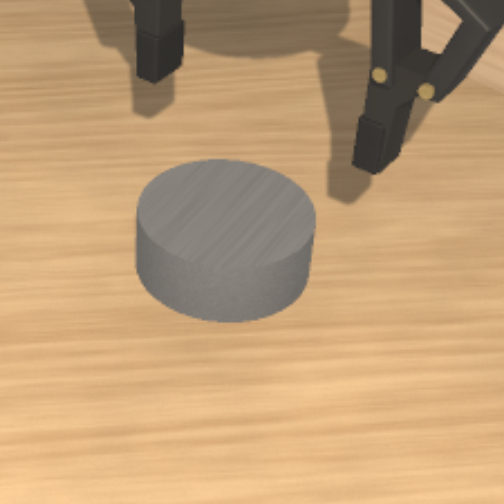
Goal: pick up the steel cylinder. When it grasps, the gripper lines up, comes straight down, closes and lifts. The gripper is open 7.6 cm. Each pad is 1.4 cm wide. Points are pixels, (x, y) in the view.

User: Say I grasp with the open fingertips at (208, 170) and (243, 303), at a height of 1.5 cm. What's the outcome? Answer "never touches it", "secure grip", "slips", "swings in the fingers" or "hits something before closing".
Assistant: secure grip
